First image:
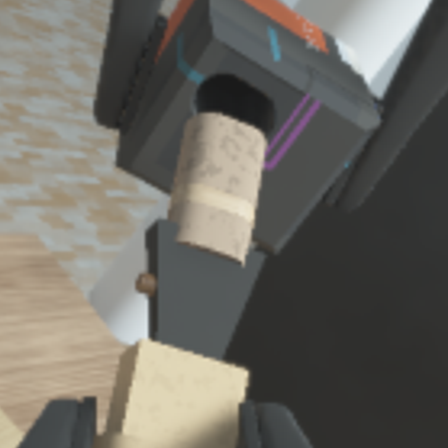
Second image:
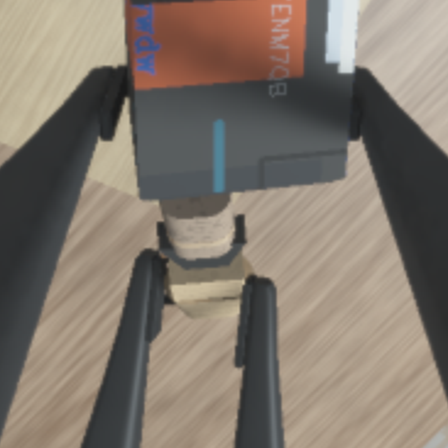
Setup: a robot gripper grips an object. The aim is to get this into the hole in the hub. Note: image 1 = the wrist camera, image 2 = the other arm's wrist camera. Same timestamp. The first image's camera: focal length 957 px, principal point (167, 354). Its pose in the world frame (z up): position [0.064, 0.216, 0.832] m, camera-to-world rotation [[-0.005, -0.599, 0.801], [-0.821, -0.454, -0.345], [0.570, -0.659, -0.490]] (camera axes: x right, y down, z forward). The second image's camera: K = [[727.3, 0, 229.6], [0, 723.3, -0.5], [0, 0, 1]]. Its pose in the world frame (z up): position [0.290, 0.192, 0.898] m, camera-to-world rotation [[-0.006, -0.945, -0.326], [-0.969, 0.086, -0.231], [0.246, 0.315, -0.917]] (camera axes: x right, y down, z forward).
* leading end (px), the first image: (226, 133)
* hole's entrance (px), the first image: (234, 109)
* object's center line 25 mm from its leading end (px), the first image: (200, 269)
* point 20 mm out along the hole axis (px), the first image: (239, 163)
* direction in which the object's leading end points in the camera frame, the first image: [0.18, -0.93, 0.34]
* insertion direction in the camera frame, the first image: [0.02, -0.61, 0.79]
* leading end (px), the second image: (195, 195)
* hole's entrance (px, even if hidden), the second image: (201, 167)
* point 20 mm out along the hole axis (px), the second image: (201, 256)
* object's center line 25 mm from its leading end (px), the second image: (202, 239)
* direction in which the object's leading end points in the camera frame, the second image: [-0.02, -0.59, -0.81]
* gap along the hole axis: 7.2 mm
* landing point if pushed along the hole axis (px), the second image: (195, 162)
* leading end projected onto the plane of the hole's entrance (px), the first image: (224, 114)
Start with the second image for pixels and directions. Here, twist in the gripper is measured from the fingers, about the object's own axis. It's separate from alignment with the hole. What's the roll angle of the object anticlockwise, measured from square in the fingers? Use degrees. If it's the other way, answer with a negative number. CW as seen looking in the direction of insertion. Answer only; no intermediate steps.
-21
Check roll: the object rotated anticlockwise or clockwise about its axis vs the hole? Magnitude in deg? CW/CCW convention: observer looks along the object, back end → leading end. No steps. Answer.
6° anticlockwise
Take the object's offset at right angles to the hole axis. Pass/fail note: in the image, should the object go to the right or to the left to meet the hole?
To the right
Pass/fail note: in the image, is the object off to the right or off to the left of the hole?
Off to the left
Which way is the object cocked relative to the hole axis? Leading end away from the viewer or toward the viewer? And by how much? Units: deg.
33° toward
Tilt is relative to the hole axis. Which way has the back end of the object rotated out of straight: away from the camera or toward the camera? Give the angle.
Away from the camera, 33°
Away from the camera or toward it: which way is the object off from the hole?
away
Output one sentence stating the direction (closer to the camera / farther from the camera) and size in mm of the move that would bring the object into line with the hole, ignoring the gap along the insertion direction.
Move it 1.5 mm closer to the camera.
